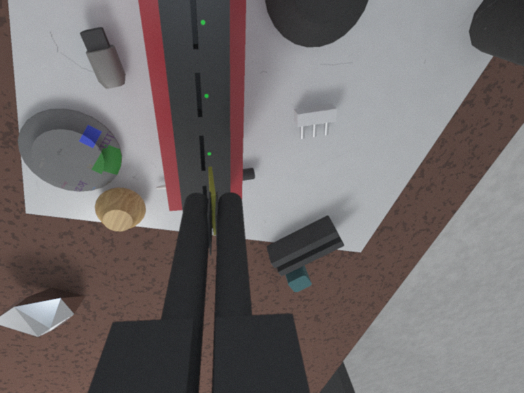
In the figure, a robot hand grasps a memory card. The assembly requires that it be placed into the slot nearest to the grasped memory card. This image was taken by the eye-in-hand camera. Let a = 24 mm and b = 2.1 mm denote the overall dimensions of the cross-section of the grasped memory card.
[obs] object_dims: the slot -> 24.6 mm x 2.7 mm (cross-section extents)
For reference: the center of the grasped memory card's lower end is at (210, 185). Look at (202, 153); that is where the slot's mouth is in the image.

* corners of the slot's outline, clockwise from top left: (199, 135), (203, 135), (205, 170), (201, 171)
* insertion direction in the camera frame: [-0.17, -0.59, 0.79]
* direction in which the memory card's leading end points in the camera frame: [-0.17, -0.50, 0.85]
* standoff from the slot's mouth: 21.8 mm
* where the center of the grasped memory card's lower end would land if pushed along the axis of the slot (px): (208, 165)
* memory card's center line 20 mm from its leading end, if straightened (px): (213, 206)

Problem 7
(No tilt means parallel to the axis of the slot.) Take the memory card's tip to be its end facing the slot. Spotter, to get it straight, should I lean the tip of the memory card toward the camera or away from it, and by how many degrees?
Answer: Toward the camera, 6°

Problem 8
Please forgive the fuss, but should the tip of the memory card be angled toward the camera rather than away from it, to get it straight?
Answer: Yes

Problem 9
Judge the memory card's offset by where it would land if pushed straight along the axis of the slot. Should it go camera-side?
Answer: Yes.

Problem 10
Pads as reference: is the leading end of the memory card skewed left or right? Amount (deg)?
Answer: left, 5°
